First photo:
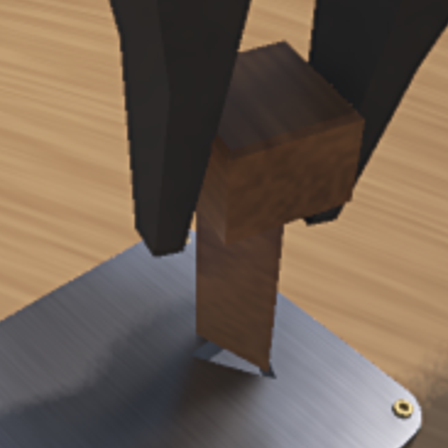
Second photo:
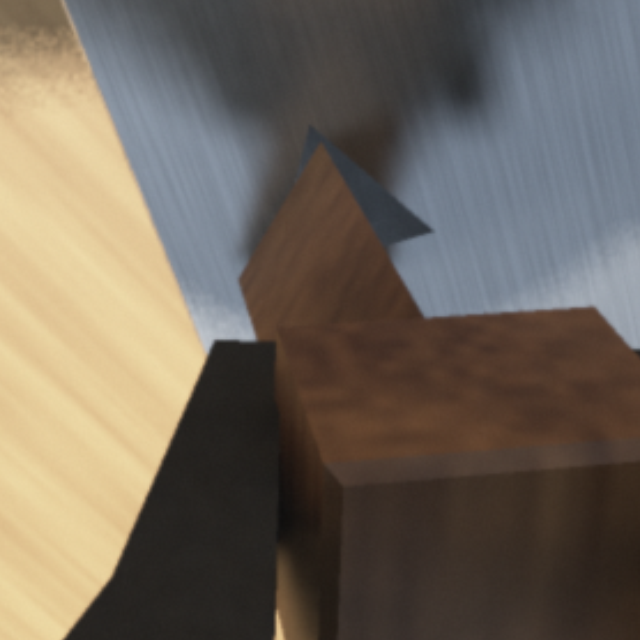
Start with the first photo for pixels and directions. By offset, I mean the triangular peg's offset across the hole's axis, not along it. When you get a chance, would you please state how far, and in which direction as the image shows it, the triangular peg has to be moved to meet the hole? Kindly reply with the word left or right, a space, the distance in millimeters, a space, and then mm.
left 0.8 mm
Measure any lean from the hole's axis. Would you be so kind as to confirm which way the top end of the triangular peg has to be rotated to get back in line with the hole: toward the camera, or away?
Away
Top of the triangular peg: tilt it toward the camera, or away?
Away
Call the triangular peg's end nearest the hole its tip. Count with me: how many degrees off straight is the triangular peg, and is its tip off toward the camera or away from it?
6 degrees, away from the camera.
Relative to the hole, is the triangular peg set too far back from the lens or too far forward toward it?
Too far back from the lens, 2.6 mm.
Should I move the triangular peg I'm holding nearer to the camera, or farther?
I should move it nearer.
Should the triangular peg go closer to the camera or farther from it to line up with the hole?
Closer
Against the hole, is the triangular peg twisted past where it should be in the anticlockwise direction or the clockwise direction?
clockwise
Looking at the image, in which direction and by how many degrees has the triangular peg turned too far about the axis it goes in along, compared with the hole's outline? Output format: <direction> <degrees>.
clockwise 18
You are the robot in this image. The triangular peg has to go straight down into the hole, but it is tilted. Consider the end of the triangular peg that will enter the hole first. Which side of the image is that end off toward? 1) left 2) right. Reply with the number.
2
